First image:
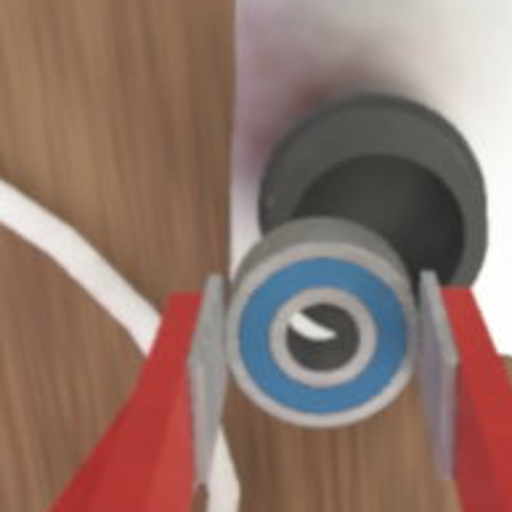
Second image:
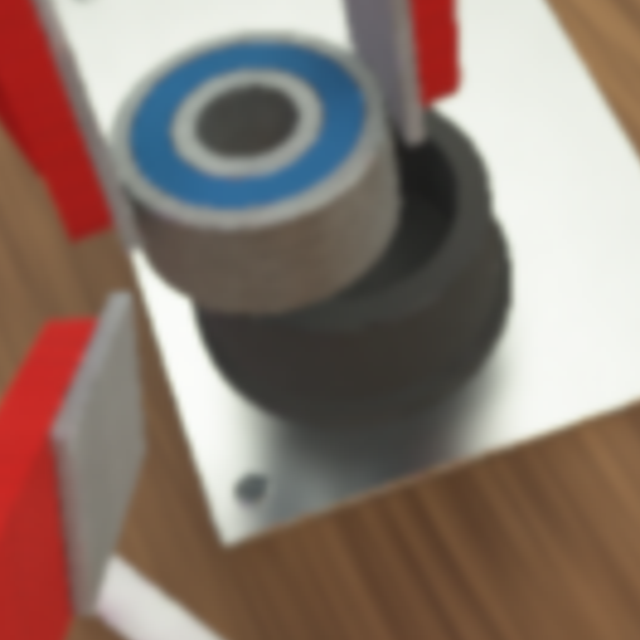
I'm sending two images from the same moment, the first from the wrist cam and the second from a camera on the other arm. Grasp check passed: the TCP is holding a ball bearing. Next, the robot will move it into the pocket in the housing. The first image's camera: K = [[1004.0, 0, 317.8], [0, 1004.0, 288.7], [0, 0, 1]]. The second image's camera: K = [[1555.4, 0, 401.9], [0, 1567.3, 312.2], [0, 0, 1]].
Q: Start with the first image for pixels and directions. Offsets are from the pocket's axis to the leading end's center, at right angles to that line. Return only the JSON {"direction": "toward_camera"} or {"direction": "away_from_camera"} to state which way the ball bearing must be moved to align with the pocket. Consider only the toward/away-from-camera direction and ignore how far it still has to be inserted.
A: {"direction": "toward_camera"}

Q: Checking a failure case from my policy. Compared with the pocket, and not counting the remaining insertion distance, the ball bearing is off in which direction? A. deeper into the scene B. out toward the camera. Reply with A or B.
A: A

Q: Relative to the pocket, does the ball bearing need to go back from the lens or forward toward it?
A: Forward toward the lens, 6 mm.

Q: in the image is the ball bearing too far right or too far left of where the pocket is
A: too far left

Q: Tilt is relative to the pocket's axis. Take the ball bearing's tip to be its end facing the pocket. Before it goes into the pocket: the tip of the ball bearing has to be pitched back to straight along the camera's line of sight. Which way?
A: Toward the lens

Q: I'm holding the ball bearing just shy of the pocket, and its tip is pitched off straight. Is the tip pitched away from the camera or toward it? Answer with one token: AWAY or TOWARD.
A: AWAY

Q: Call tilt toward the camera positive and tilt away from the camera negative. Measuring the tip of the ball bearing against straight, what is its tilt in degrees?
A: -3°
